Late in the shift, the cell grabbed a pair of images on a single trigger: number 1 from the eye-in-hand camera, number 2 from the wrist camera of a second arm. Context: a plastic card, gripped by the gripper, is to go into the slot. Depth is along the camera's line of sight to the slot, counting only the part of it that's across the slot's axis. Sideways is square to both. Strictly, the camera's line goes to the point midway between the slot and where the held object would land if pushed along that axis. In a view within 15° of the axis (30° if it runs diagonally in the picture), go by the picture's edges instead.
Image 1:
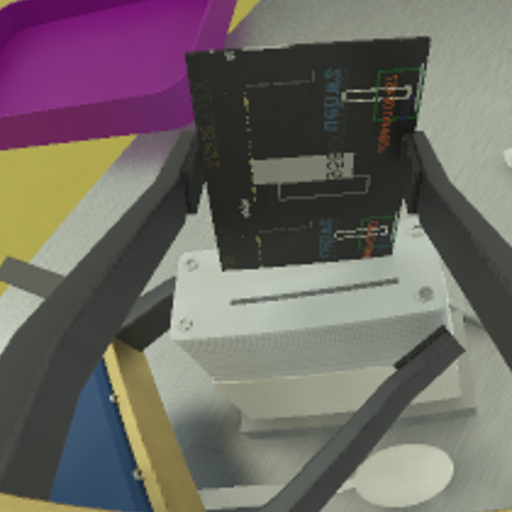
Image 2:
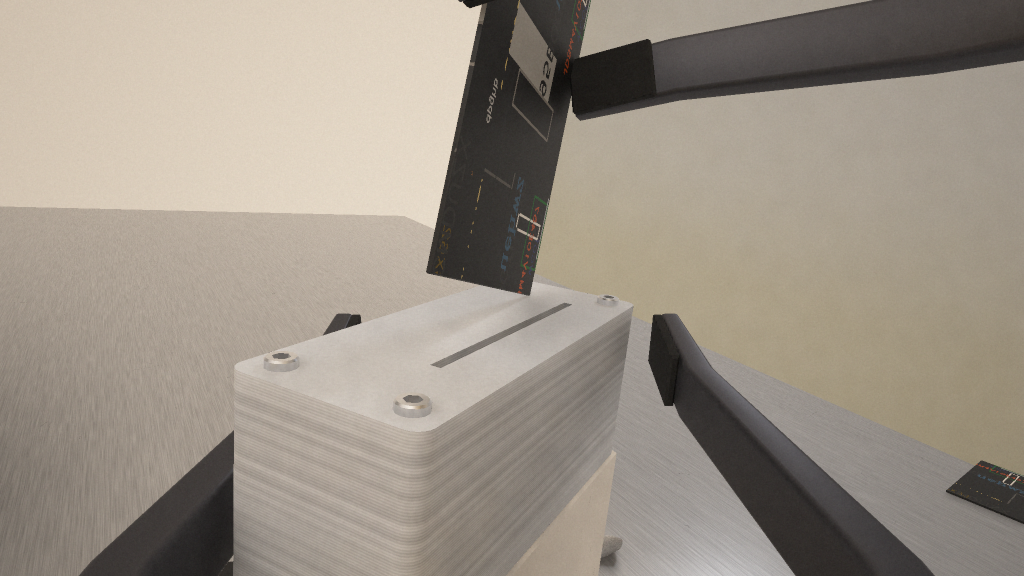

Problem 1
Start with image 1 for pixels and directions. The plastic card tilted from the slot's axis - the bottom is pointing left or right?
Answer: Left
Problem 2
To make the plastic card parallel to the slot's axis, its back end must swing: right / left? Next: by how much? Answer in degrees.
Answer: Left, 14°
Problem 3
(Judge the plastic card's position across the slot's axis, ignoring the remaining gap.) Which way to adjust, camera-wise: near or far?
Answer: Near.
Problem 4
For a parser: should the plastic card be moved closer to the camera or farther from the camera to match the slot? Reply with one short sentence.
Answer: It should be moved closer to the camera.
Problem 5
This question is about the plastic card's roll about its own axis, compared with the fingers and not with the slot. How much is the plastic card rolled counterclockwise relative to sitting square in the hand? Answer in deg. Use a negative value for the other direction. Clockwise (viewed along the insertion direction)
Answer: 6
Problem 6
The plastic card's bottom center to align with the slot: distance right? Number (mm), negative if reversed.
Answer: -3
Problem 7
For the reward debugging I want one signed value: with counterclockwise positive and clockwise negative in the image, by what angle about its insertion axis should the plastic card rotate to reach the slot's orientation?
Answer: -6°
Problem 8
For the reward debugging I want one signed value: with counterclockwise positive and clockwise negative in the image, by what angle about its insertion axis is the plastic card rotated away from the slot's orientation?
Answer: 6°
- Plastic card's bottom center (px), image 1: [307, 263]
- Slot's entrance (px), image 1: [312, 293]
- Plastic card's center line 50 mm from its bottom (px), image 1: [308, 157]
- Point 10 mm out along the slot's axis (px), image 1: [304, 277]
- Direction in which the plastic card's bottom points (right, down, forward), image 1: [0.00, 0.73, 0.68]
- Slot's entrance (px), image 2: [514, 329]
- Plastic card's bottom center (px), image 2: [487, 286]
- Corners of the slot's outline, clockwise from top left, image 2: [430, 364], [563, 302], [571, 304], [441, 367]
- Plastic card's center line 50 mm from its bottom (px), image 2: [538, 40]
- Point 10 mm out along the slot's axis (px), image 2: [519, 279]
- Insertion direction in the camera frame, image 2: [-0.10, 0.97, 0.23]
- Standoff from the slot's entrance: 7 mm
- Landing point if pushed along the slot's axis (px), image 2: [484, 321]
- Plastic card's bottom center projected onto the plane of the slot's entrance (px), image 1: [313, 274]
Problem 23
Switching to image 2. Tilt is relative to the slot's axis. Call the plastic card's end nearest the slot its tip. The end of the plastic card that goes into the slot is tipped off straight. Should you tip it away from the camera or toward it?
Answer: away
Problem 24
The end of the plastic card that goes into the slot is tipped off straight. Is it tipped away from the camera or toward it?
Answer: toward
